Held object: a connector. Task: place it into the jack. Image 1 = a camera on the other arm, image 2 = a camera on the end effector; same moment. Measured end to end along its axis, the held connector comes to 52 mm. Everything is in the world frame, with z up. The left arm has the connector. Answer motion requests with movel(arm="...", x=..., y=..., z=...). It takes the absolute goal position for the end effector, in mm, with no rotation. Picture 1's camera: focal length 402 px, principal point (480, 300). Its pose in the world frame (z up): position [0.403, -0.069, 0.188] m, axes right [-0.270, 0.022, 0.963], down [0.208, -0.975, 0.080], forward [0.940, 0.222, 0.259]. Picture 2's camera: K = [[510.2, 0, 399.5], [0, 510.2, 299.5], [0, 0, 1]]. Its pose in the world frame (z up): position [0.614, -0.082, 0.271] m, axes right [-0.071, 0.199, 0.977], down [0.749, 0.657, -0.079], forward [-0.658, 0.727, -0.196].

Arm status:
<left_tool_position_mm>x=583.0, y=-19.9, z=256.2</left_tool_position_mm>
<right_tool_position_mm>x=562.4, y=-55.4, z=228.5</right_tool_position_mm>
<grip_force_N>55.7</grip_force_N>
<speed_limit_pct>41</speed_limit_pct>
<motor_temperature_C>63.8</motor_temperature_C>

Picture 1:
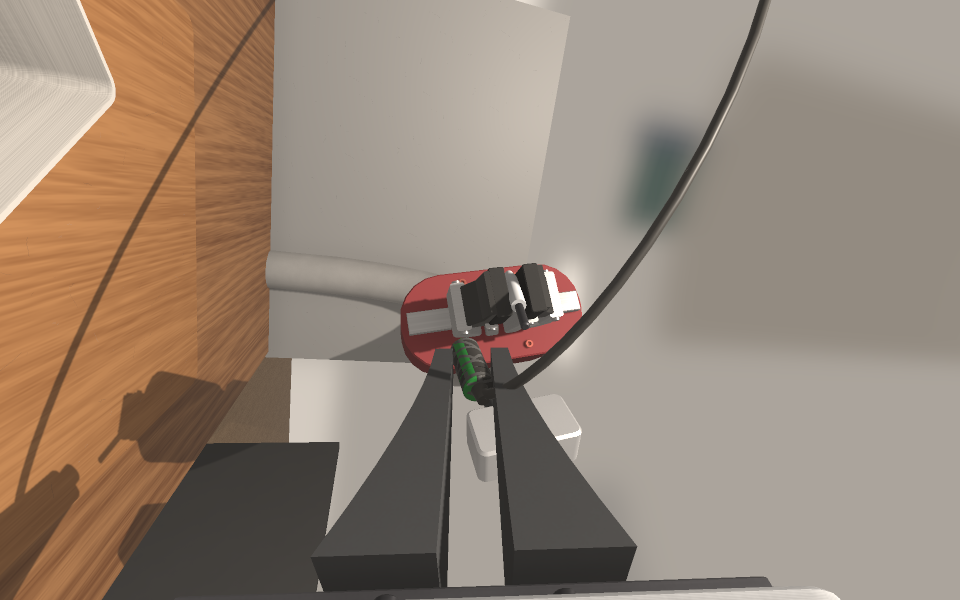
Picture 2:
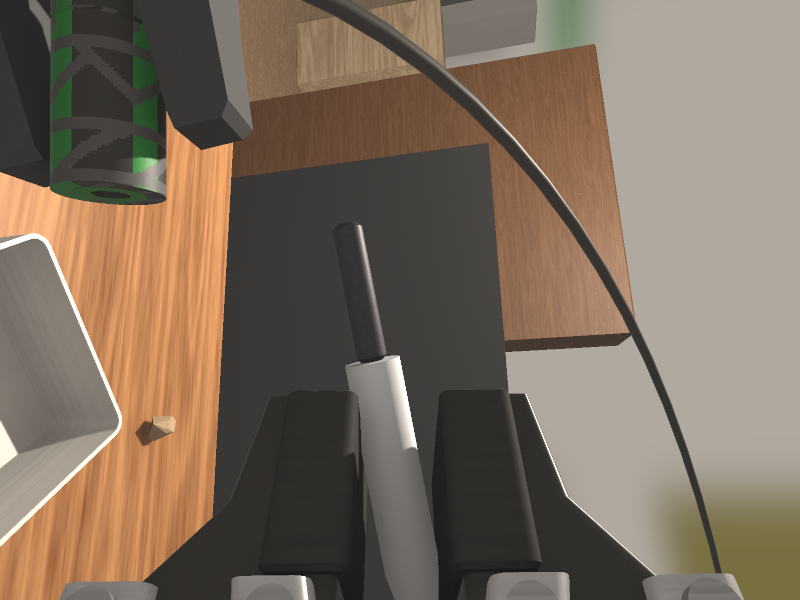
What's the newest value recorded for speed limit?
41%
